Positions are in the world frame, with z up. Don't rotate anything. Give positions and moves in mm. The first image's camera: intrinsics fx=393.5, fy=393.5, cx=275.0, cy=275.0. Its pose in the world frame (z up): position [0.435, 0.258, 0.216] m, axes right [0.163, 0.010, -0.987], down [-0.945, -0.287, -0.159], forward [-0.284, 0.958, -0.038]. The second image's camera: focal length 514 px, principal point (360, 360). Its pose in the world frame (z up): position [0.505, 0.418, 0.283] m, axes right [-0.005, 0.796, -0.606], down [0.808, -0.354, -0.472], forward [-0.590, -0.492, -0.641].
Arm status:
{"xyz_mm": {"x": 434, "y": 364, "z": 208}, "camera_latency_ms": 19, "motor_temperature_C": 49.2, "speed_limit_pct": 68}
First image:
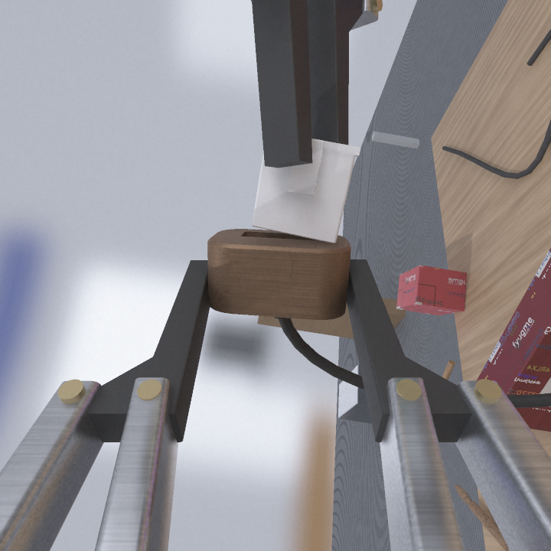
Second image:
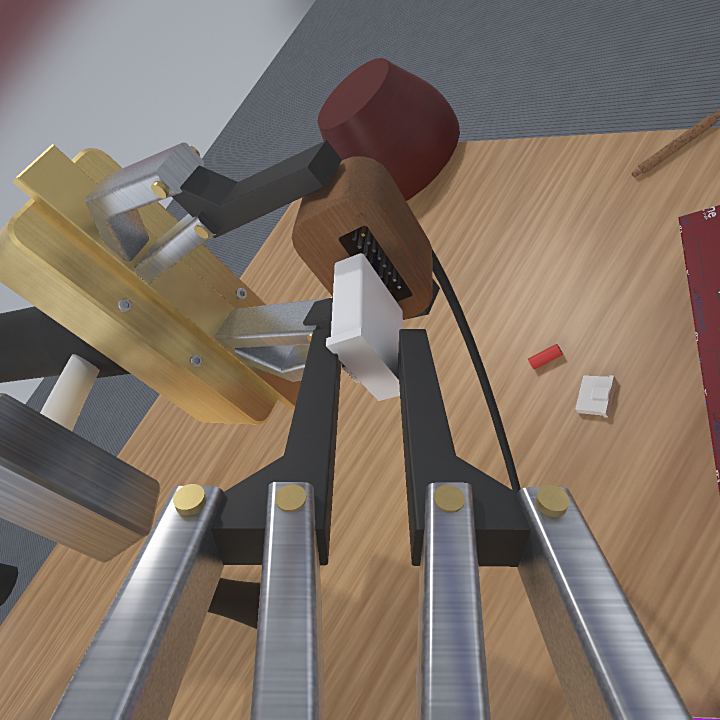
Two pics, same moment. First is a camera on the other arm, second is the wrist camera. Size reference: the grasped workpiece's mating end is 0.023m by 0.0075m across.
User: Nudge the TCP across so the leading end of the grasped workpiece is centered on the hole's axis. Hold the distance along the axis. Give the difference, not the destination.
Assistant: {"x": 0, "y": 4, "z": 3}
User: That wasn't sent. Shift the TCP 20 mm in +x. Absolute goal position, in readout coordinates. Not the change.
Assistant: {"x": 454, "y": 364, "z": 208}
